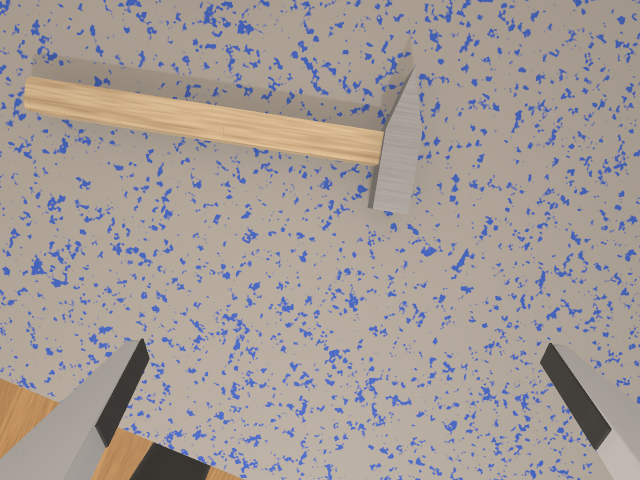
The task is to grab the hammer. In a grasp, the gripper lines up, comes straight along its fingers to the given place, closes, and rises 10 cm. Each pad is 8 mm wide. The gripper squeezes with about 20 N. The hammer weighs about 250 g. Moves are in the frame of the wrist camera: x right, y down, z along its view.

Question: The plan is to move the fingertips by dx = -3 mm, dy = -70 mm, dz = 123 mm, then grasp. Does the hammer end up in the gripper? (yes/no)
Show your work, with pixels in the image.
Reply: Open fingertips: (236, 171) and (418, 175)
Their height above the table: 9 mm
Way in: clear.
The fingers overlap it by 15 mm from their tips.
Width at the pads: 23 mm
Once gripped, the pads press on it about 5° from head-on.
Weight: about 250 g
Center of mass: (369, 152)
The pads can hold that.
Answer: yes

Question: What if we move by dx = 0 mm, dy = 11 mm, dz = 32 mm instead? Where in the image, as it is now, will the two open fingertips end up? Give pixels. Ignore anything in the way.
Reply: (188, 353) and (491, 356)

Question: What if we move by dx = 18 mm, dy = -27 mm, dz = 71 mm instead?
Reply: (257, 246) and (493, 249)

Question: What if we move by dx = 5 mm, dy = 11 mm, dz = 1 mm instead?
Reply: (164, 389) and (558, 392)

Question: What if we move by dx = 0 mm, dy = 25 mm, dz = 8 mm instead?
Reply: (158, 428) and (529, 430)

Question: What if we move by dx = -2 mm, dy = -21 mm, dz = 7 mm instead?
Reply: (150, 269) and (523, 274)

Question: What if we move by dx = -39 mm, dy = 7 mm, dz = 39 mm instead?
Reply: (91, 337) and (381, 340)

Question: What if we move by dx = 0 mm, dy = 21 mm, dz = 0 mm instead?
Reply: (147, 427) and (544, 429)
